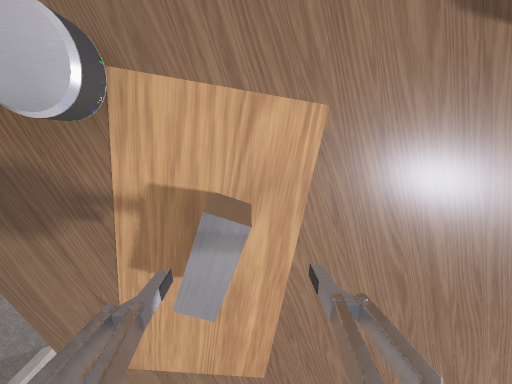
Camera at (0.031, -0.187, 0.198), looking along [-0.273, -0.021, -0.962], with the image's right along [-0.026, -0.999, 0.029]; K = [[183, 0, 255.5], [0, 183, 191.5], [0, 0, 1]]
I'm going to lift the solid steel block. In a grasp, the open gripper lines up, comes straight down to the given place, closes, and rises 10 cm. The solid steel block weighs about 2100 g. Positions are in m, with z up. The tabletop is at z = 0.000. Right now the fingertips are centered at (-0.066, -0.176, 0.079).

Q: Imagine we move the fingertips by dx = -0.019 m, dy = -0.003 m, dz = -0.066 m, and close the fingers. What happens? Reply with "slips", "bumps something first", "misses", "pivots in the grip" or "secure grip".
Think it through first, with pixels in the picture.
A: Open fingertips: (201, 247) and (293, 244)
Their height above the table: 0.013 m
Way in: a finger hits the solid steel block at (188, 280).
Answer: bumps something first

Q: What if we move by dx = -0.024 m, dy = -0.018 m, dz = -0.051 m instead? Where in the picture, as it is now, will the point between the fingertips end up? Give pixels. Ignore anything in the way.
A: (261, 257)

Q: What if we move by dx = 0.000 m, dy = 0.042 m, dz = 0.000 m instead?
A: (186, 274)

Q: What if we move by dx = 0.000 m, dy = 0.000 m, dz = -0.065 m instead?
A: (244, 231)

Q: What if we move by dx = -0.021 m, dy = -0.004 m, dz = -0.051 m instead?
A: (247, 255)

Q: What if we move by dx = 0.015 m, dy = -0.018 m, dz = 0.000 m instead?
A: (264, 254)

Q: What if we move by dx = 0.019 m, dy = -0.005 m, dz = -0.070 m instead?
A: (248, 213)

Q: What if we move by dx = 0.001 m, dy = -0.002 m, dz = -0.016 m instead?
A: (243, 257)
